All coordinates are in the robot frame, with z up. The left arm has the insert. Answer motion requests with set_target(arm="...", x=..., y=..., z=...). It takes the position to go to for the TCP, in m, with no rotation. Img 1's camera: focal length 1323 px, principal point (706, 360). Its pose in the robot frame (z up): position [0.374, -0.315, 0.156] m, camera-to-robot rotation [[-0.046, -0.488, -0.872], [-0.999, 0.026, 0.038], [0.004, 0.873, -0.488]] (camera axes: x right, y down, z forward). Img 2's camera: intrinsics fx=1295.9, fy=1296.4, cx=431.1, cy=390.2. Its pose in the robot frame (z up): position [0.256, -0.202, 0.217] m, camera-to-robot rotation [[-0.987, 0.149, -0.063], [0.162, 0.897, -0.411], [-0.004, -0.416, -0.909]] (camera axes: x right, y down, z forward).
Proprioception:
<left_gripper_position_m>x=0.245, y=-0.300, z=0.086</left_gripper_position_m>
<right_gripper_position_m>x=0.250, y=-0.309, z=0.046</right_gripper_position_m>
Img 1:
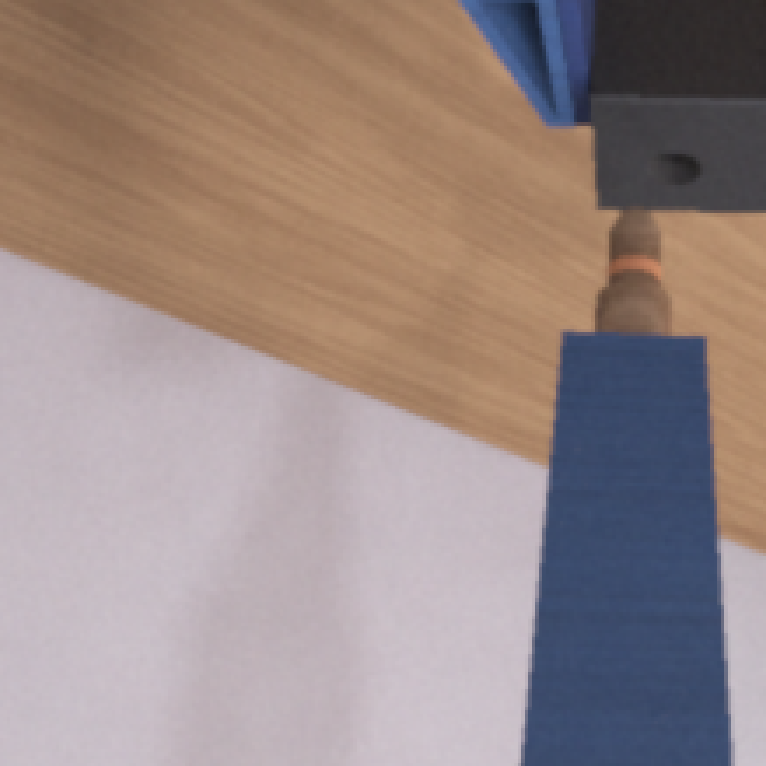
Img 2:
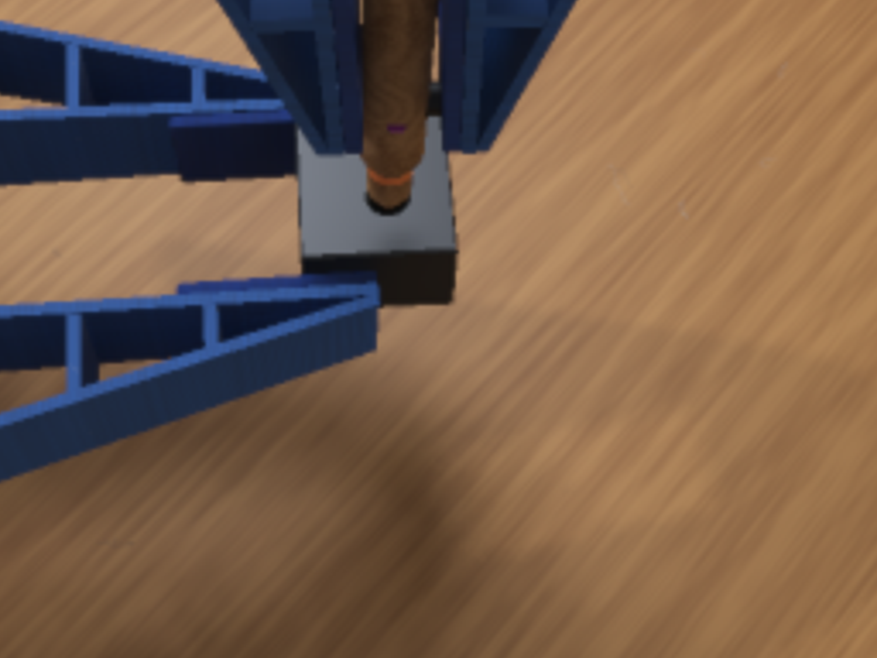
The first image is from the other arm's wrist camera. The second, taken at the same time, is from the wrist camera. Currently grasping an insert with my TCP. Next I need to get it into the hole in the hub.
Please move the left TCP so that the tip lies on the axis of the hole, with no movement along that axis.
set_target(arm="left", x=0.244, y=-0.304, z=0.086)
